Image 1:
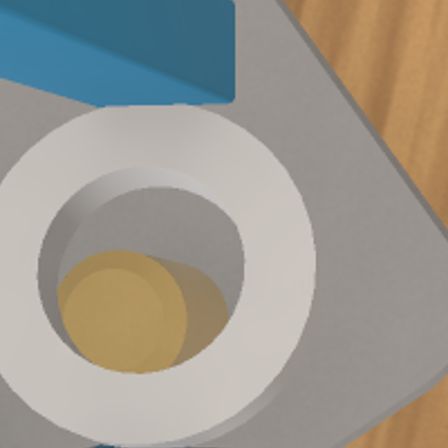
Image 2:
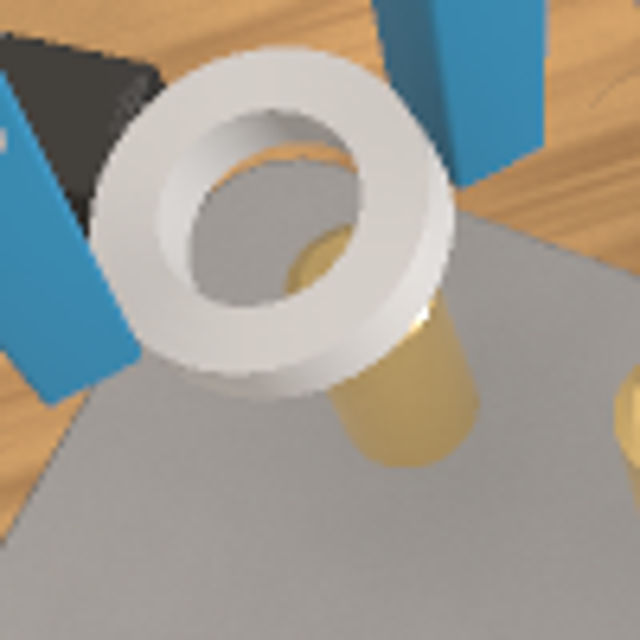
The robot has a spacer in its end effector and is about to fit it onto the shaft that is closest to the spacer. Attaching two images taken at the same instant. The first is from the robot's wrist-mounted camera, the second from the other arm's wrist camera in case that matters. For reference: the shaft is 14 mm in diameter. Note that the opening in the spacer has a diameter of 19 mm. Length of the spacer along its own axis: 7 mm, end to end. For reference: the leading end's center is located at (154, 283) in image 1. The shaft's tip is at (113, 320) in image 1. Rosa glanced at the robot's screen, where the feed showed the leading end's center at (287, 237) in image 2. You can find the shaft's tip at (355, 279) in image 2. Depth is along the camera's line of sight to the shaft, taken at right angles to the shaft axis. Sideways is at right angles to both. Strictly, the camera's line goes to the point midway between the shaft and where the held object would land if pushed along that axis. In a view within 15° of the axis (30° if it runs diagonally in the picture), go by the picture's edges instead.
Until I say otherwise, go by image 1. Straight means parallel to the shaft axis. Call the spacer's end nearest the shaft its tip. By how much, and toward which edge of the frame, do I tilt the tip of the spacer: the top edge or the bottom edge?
10° toward the top edge

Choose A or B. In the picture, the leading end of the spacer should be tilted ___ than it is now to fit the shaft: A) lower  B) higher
B

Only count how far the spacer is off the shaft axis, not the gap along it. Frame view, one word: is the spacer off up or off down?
up

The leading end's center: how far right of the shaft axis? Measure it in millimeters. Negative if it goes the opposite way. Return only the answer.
5

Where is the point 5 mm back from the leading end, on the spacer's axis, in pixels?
(144, 273)

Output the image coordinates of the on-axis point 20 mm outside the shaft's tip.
(56, 318)

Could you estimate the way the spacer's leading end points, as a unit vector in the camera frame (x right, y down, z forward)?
[0.19, 0.20, 0.96]

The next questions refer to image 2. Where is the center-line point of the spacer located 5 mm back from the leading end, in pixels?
(267, 216)

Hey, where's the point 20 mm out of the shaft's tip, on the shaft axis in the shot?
(309, 174)

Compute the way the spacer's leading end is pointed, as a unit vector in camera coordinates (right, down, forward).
[0.14, 0.32, 0.94]

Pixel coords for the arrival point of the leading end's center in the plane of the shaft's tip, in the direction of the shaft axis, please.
(297, 257)

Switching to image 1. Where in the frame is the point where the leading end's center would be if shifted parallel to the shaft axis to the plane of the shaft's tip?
(163, 285)

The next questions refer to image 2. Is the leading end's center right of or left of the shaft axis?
Left

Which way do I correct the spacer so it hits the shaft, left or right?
right
